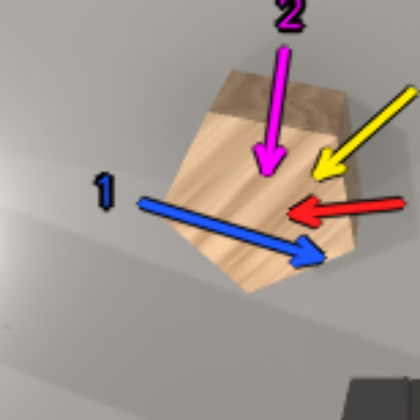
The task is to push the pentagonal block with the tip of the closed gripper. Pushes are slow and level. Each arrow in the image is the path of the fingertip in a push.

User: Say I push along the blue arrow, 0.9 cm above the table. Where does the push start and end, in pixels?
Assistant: From (142, 203) to (319, 257)

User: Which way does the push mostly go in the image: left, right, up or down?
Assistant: right

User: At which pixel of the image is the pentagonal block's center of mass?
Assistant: (270, 176)

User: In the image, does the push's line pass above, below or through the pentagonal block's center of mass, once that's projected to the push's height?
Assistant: Below it

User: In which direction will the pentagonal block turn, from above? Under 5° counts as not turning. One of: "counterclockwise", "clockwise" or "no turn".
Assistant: counterclockwise
